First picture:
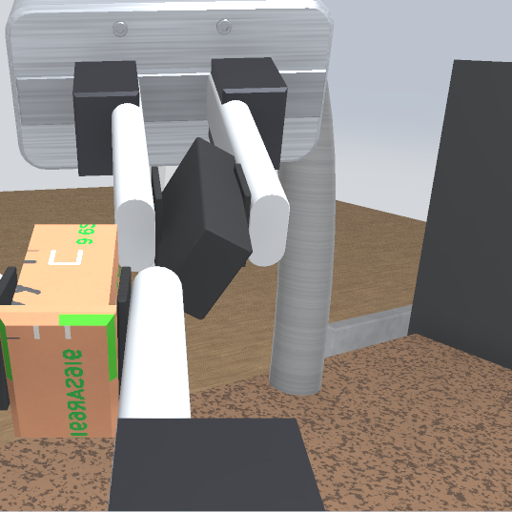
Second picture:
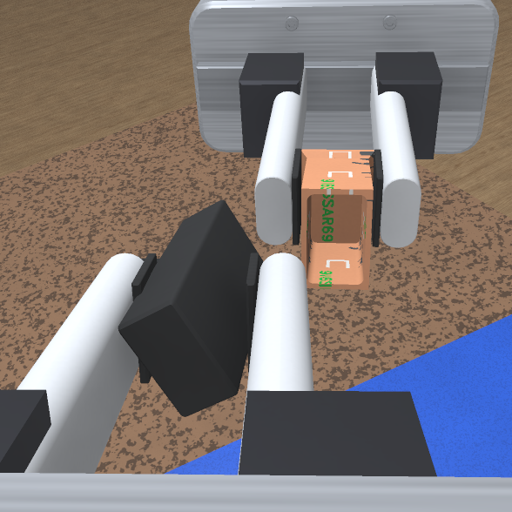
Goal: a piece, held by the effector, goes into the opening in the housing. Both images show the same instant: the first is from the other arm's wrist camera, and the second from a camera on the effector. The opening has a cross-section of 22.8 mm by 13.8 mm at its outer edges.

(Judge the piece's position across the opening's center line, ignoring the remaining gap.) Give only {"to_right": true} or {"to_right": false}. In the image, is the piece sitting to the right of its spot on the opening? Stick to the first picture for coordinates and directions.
{"to_right": true}
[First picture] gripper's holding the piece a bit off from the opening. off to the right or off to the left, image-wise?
to the right
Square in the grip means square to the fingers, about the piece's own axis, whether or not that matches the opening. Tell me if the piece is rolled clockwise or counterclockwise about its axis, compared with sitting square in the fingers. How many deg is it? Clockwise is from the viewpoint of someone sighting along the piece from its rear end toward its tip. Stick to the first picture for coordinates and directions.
30 deg counterclockwise
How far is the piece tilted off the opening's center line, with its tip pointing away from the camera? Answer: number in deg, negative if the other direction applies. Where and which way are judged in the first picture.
-1
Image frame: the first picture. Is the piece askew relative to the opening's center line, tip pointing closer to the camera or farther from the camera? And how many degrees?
1 deg closer
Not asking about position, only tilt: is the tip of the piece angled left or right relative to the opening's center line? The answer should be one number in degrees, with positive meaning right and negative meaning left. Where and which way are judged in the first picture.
-1
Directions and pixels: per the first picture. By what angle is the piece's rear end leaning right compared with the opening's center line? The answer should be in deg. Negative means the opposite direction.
1
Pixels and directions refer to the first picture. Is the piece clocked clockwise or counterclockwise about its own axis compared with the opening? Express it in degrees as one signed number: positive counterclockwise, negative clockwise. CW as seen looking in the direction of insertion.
30
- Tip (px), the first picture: [203, 276]
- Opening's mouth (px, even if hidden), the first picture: [80, 277]
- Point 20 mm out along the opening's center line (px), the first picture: [88, 229]
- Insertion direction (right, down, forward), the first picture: [0.00, 0.53, -0.85]
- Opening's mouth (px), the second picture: [335, 240]
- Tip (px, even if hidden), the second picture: [226, 245]
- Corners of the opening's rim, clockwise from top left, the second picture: [306, 194], [367, 195], [363, 284], [306, 283]
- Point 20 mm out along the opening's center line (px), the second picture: [335, 275]
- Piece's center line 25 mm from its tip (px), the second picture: [206, 294]
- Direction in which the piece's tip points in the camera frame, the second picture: [0.11, -0.40, 0.91]
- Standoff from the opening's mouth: 2.0 mm
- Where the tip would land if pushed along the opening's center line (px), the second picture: [227, 242]
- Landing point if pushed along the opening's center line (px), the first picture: [204, 281]
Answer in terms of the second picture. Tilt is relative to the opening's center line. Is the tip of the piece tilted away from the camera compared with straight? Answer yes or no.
no
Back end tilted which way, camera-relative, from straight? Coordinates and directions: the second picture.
Away from the camera.
